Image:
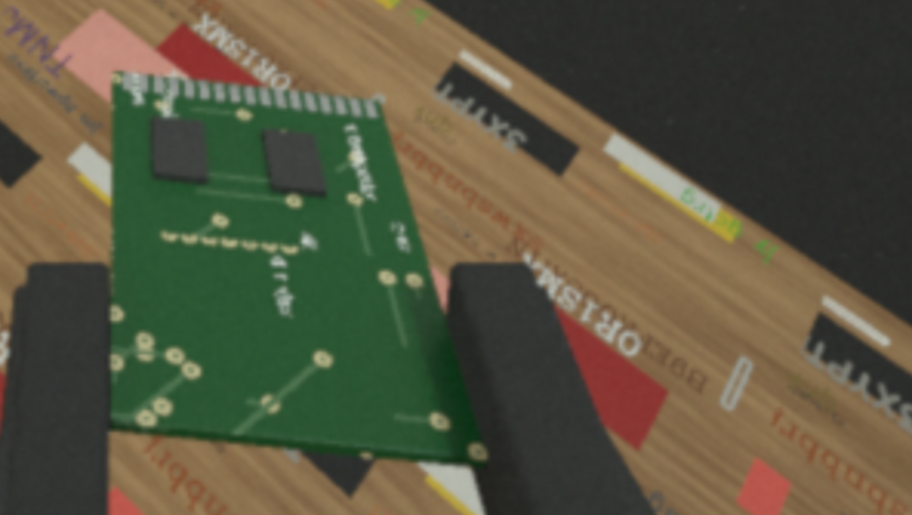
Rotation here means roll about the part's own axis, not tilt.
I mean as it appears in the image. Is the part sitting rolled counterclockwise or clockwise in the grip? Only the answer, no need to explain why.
Clockwise
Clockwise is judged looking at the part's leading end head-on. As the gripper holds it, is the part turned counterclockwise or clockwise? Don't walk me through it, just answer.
Counterclockwise
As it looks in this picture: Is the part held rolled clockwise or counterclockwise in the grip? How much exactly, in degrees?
Clockwise, 8 degrees
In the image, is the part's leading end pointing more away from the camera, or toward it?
Away
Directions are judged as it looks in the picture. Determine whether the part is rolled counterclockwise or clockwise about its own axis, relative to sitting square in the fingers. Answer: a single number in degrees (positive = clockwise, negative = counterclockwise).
8
